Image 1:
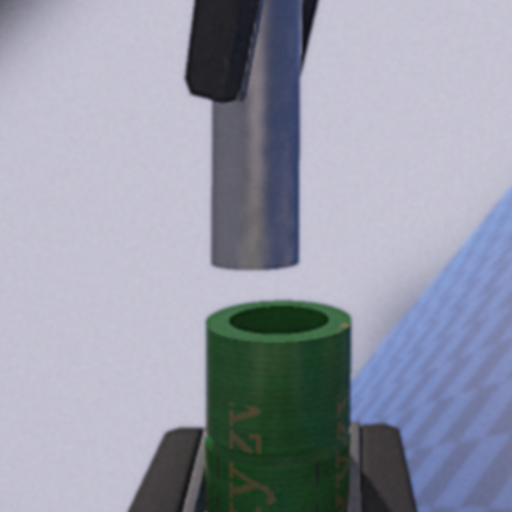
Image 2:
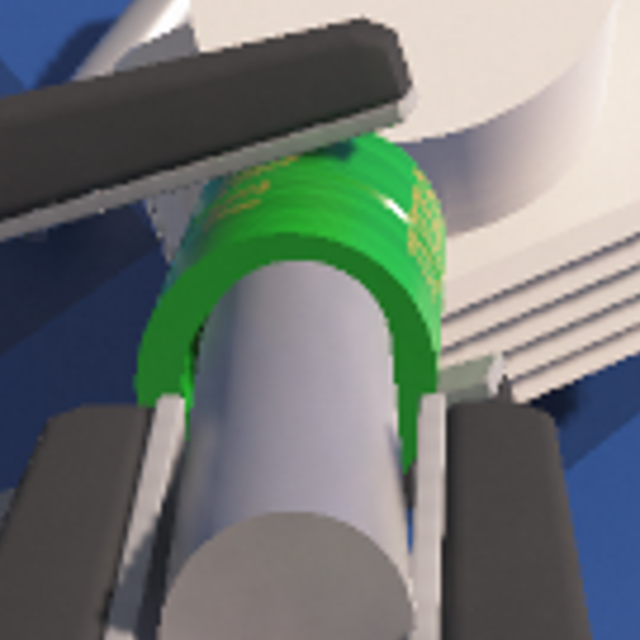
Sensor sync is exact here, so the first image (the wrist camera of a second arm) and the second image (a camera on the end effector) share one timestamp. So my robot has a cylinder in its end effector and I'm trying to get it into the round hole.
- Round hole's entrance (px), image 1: (279, 319)
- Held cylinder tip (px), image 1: (255, 263)
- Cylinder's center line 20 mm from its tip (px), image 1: (256, 63)
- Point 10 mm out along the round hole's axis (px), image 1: (279, 220)
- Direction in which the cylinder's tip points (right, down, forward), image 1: [-0.01, 1.00, 0.03]
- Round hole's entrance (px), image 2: (287, 381)
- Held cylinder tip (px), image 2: (295, 355)
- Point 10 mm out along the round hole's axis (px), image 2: (270, 453)
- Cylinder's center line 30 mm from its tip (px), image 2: (289, 597)
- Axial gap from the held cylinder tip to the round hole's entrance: 0.5 cm
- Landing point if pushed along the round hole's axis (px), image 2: (303, 321)
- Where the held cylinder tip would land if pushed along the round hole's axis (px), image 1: (254, 314)
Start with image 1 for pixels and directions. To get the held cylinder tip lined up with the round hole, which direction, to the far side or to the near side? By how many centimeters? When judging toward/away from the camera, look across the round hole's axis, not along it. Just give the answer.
Near side, 0.2 cm
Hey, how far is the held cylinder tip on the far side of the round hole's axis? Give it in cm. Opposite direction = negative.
0.2
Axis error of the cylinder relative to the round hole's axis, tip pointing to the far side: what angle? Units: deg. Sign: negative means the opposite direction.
-4
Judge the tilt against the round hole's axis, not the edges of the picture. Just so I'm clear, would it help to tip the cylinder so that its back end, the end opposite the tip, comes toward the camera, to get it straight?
Yes
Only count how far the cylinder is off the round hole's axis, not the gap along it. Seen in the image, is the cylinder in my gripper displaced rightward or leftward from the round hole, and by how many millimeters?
Leftward, 2 mm
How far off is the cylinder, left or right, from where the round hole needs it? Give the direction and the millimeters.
2 mm left
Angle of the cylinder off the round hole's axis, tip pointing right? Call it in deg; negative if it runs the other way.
0
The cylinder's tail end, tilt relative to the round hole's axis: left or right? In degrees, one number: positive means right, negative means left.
0
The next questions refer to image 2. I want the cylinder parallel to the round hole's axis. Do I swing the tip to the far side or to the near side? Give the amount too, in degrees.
Near side, 2 degrees
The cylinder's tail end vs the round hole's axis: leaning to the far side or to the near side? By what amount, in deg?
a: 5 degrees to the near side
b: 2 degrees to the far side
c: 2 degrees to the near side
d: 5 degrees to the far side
c
